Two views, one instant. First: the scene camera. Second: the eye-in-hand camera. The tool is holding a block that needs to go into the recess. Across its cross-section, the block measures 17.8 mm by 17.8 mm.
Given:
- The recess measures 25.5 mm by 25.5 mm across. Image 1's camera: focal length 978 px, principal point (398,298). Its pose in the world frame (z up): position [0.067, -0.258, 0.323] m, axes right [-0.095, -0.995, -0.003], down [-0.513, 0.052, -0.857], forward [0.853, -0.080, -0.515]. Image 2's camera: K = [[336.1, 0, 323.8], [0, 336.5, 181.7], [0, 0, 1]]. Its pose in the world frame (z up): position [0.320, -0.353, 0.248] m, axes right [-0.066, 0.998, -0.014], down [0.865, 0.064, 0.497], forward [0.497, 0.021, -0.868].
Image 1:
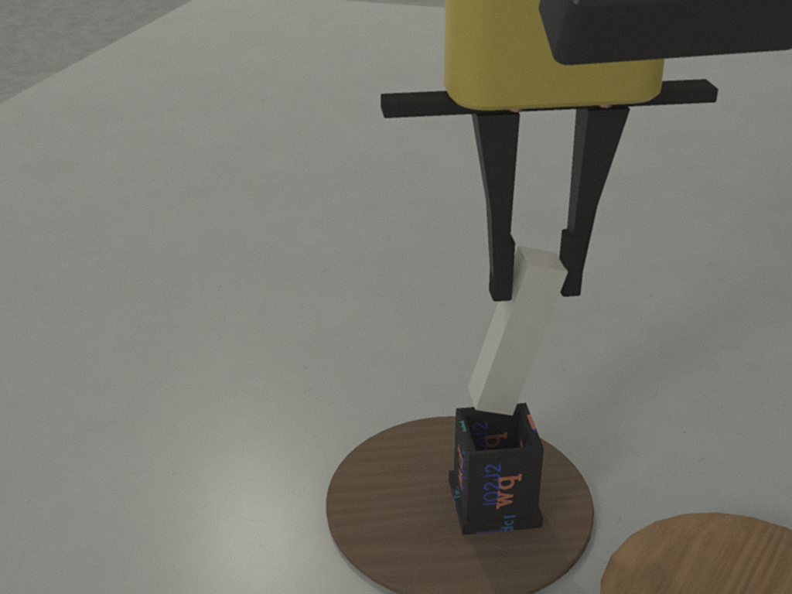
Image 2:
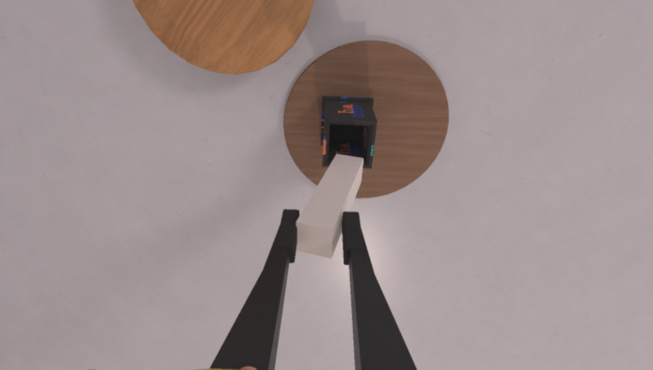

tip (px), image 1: (489,401)
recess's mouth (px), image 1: (498,427)
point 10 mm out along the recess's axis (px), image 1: (499,409)
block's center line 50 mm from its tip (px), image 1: (524,307)
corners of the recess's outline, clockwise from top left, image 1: (465,412), (520,408), (533,443), (476,448)
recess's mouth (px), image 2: (348,144)
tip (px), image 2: (349,168)
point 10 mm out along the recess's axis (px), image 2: (349,151)
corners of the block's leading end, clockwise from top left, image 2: (336,153), (363,158), (361,182), (335,177)
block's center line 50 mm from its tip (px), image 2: (328,211)
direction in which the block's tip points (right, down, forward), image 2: [0.28, -0.49, 0.82]
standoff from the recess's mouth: 4 mm
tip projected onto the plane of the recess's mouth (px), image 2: (348,165)
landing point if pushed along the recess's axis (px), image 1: (489,407)

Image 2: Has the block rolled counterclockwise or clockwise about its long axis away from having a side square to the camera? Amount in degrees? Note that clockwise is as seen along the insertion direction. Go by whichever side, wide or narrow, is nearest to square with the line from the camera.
counterclockwise, 18 degrees

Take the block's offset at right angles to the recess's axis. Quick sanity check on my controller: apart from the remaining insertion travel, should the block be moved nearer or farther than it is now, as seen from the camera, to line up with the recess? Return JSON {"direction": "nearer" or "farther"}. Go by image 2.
{"direction": "nearer"}

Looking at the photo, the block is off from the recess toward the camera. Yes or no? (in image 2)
No

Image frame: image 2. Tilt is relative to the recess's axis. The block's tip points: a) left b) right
b

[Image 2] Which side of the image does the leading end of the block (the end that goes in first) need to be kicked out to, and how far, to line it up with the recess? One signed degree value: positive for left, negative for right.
16°
